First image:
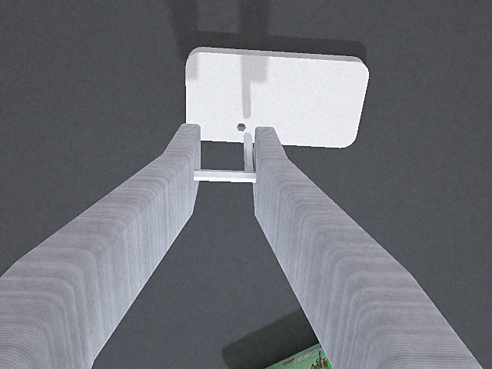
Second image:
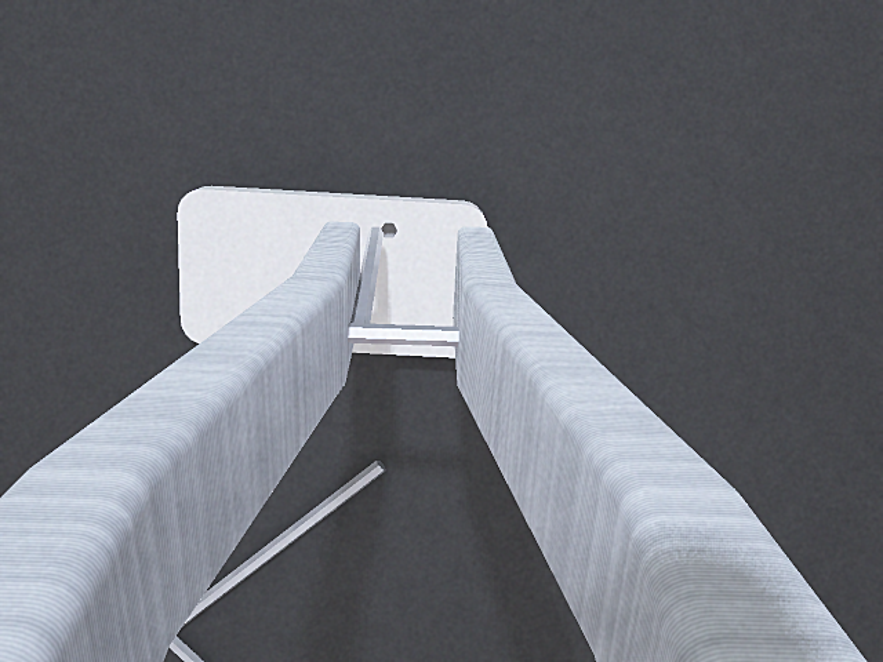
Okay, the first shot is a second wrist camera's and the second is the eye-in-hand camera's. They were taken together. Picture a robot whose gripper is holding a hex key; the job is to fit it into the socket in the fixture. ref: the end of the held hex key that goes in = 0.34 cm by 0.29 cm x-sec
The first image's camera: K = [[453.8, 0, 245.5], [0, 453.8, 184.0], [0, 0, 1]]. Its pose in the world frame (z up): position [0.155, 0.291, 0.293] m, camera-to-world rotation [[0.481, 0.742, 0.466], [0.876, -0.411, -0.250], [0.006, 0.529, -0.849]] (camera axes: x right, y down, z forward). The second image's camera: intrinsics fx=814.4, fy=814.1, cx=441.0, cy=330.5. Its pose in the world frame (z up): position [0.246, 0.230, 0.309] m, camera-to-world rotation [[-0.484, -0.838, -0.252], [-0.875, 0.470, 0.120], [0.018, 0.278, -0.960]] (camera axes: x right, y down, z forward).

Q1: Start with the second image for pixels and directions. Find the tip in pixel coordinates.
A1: [375, 232]

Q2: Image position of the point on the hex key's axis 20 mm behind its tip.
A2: [369, 268]

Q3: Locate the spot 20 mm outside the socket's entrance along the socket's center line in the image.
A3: [384, 245]

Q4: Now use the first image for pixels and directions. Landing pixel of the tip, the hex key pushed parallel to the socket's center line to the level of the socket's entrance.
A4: [247, 128]

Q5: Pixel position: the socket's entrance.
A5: [241, 127]

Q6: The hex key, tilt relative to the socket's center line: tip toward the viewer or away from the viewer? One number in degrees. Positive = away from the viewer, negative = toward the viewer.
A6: +11

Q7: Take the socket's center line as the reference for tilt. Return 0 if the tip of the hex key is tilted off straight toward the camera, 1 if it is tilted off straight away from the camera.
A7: 1

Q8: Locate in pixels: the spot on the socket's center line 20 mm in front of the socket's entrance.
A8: [241, 149]

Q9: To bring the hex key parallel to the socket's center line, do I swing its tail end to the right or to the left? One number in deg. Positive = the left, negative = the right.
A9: 0

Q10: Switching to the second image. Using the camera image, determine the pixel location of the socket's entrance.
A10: [388, 230]

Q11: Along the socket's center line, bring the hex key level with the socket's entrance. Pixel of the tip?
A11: [377, 227]

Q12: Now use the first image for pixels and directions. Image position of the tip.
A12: [247, 135]
